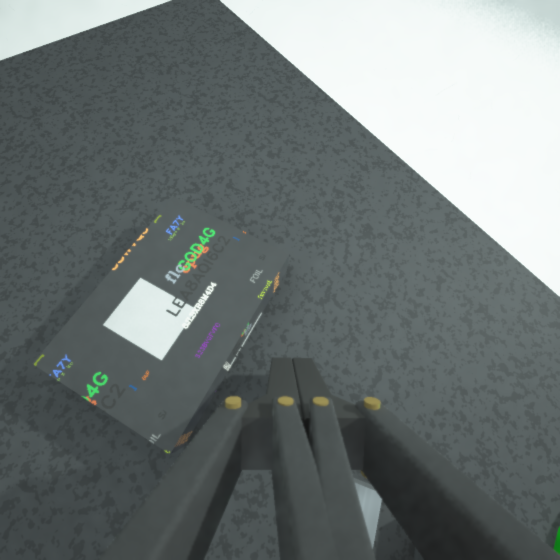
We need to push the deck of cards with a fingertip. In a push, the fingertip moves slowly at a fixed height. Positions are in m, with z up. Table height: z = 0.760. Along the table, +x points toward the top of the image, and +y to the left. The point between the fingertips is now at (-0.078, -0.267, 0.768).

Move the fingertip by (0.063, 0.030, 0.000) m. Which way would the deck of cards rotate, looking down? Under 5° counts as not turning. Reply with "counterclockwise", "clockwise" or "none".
counterclockwise

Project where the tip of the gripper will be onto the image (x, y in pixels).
(231, 247)
